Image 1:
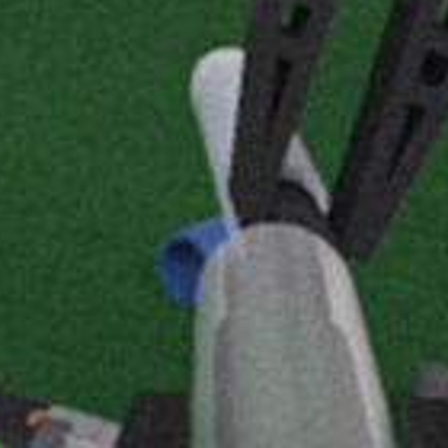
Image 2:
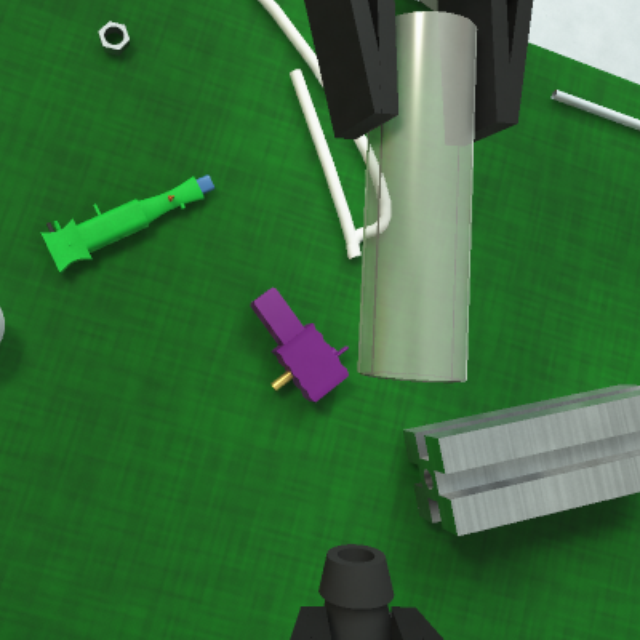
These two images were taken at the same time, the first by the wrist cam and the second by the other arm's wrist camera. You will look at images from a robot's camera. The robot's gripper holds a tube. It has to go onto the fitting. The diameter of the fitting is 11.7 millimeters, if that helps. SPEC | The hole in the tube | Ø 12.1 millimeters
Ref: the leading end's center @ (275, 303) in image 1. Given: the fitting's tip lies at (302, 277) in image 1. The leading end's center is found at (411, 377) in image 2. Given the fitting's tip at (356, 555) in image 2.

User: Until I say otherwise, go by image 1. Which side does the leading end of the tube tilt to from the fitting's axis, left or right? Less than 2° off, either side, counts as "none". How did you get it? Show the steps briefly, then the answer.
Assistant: Leading end at (275, 303)
20 mm back along its center line: (286, 387)
If it were straight, that would be at (300, 381)
The difference has a component of 15.6 px left
At about 11.25 px/mm, that's 15.6 / 11.25 = 1.4 mm
Its back end leans asin(1.4 / 20) = 4° that way, so its leading end points right
=> Right

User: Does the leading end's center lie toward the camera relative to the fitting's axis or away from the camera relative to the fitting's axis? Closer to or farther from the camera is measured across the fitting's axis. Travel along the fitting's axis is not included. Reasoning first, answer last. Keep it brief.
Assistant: Image 1: leading end at (275, 303), fitting at (302, 277)
Image 2: leading end at (411, 377), fitting at (356, 555)
Let g be the gap along the axis, d the offset away from image 1's camera, and s the offset to the right in image 1
s ≈ -3.8 mm
In image 1 it looks 1.4 mm out along the axis: 0.32 g + 0.95 d + 0.03 s = 1.4
In image 2 it looks 25.4 mm out along the axis: 0.94 g + 0.25 d - 0.25 s = 25.4
Solving: g = 28.1 mm, d = -7.9 mm
=> Toward
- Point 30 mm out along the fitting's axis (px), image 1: (340, 375)
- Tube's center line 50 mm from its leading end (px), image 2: (422, 58)
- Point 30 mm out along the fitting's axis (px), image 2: (355, 362)
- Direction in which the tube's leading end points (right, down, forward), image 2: [-0.05, 1.00, -0.08]
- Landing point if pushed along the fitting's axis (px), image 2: (412, 565)
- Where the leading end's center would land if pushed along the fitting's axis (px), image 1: (250, 222)
